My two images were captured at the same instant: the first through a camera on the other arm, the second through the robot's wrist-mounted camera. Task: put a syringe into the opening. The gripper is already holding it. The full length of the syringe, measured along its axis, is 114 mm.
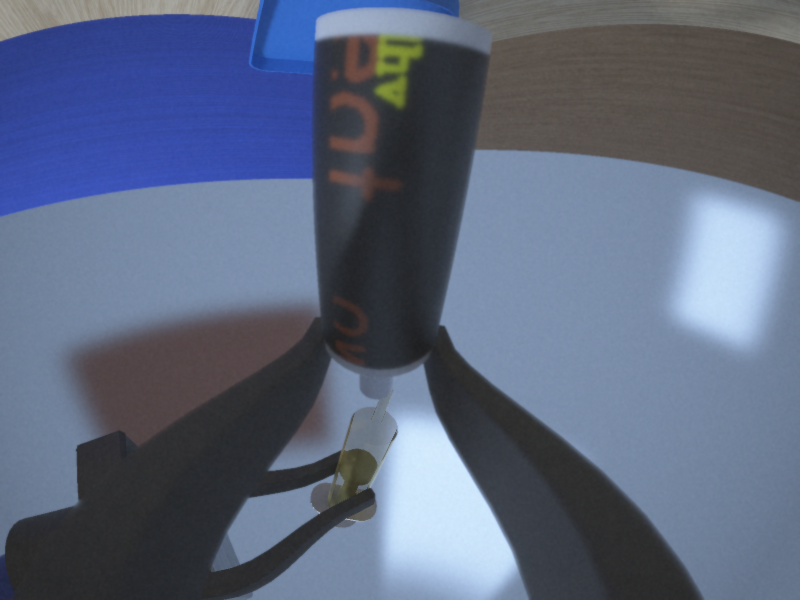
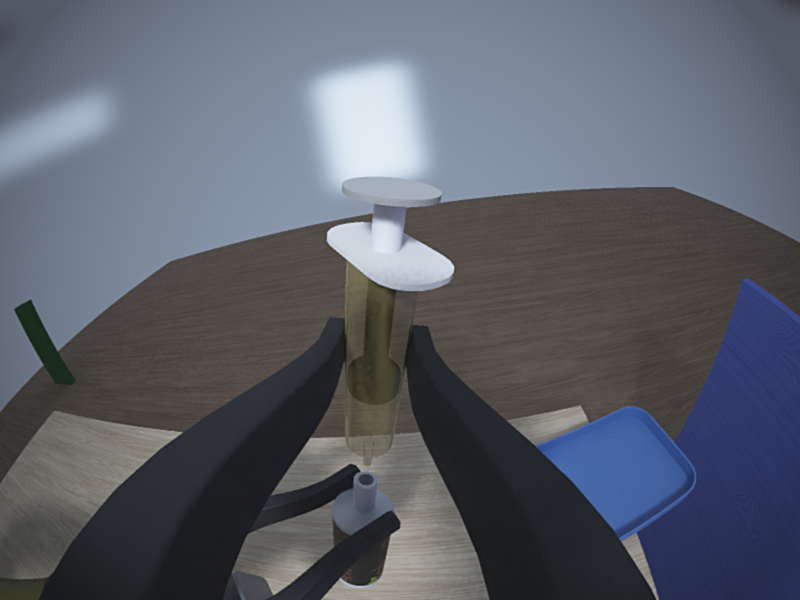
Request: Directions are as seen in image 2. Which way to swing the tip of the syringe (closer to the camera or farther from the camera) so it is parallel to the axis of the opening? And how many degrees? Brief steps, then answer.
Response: If it were straight, the syringe would be seen about 43° from end-on
It's seen about 29° from end-on
Its tail end leans 43 - 29 = 14° closer to the camera, so its tip points farther from the camera
=> 14 degrees closer

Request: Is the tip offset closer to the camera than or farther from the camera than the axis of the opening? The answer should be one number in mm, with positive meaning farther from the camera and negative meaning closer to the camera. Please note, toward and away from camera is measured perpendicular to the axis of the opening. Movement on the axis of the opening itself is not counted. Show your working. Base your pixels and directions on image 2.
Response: Image 2: tip at (367, 463), opening at (366, 479)
Image 1: tip at (388, 389), opening at (376, 386)
Let g be the gap along the axis, d the offset away from image 2's camera, and s the offset to the right in image 2
s ≈ -0.1 mm
In image 2 it looks 7.2 mm out along the axis: 0.64 g + 0.76 d = 7.2
In image 1 it looks 0.8 mm out along the axis: 0.59 g - 0.45 d - 0.67 s = 0.8
Solving: g = 5.2 mm, d = 5.1 mm
=> 5.1
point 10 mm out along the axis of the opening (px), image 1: (375, 403)
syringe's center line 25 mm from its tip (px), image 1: (372, 431)
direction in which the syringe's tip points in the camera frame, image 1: [0.28, -0.83, -0.49]
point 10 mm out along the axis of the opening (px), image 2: (367, 464)
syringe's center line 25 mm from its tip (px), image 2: (369, 432)
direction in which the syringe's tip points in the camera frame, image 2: [-0.11, 0.84, 0.53]
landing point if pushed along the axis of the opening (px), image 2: (366, 471)
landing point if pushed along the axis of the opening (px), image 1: (389, 380)

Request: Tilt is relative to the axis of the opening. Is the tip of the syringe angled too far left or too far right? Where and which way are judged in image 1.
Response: Too far right

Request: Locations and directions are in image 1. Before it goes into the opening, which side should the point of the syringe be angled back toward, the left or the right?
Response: It should be angled back toward the left.

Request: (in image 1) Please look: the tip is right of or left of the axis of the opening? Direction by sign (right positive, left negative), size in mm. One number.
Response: 4.2
